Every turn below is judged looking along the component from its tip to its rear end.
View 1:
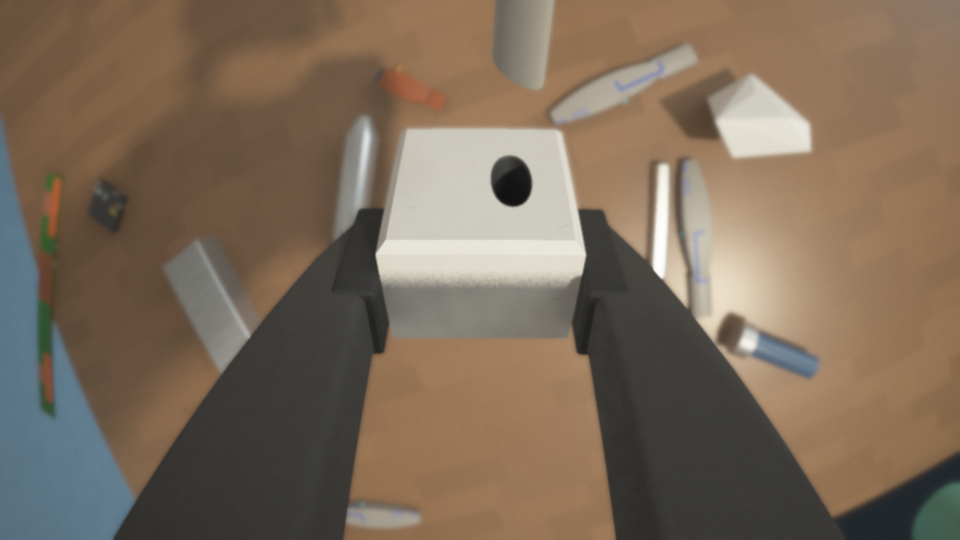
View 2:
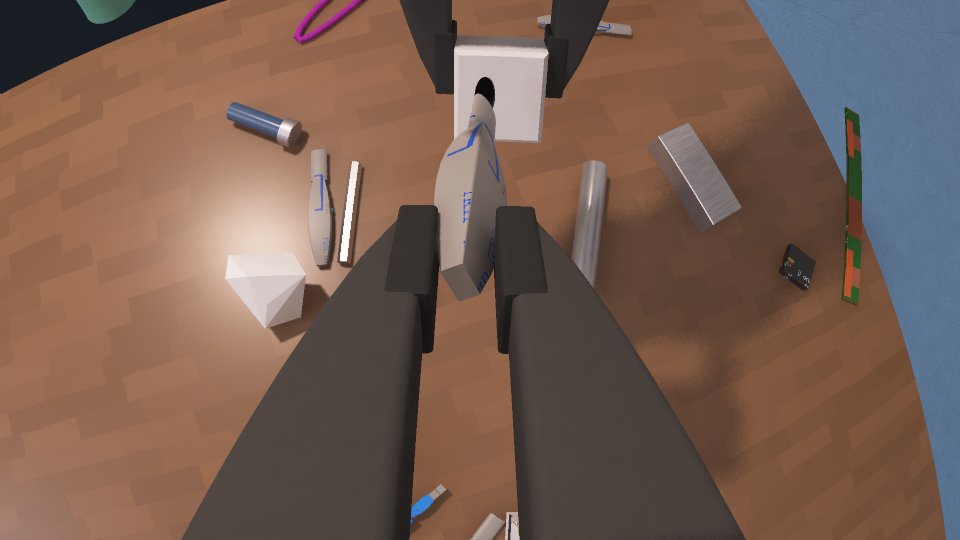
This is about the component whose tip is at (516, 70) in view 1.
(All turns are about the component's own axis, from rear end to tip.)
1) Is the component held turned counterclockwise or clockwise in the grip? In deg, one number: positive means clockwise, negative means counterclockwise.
26
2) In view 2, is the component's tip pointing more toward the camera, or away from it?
away
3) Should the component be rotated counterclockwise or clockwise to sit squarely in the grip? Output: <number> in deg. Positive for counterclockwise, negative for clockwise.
26
